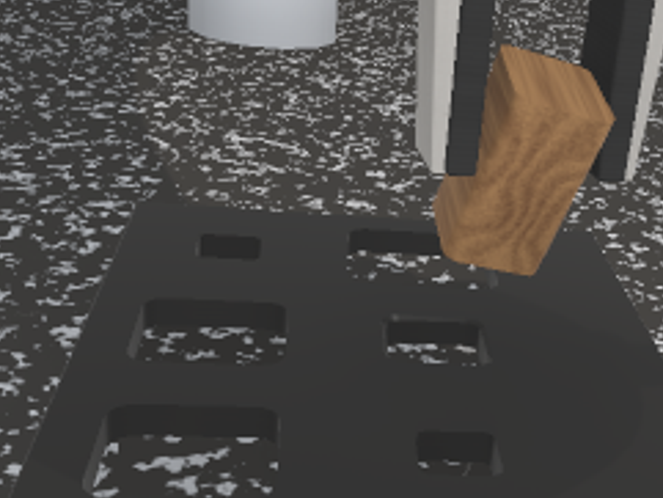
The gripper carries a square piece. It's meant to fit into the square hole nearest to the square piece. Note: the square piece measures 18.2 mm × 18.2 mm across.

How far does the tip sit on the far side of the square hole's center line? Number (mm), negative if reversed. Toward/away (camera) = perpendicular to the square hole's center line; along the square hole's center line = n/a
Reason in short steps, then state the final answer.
Tip at (484, 237), square hole at (436, 339)
Gap along the axis ≈ 21.0 mm
Pushed straight in, it lands at (472, 339)
Its miss has a component of 2.9 px to the far side
Scale that way ≈ 2.3 px/mm
Offset = 2.9 / 2.3 = 1.3 mm
Answer: 1.3
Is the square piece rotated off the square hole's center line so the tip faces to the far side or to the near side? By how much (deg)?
Far side, 13 degrees
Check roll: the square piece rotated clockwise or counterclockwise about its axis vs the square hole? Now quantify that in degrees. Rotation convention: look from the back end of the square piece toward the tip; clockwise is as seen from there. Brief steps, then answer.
Across its tip, its midline runs from (437, 227) to (528, 246)
Matched to the square hole, that would run from (436, 223) to (529, 250)
So it's rolled about 7° counterclockwise
Answer: Counterclockwise, 7 degrees
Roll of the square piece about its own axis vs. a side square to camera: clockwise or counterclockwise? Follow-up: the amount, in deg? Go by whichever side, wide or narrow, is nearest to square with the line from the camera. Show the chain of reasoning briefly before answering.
Across its tip, its midline runs from (437, 227) to (528, 246)
Square to the camera, that would run from (438, 215) to (529, 258)
So it's rolled about 25° counterclockwise
Answer: Counterclockwise, 25 degrees
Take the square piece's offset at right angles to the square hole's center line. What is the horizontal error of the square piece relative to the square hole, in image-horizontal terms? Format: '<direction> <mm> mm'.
right 6.7 mm
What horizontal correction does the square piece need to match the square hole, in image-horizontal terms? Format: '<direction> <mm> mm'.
left 6.7 mm
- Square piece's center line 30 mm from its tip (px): (548, 101)
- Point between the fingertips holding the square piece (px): (524, 162)
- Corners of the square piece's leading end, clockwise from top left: (430, 197), (519, 217), (539, 278), (444, 259)
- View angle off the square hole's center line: 64 degrees
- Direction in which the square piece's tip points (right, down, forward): [-0.42, 0.73, 0.55]
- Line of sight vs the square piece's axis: 58 degrees
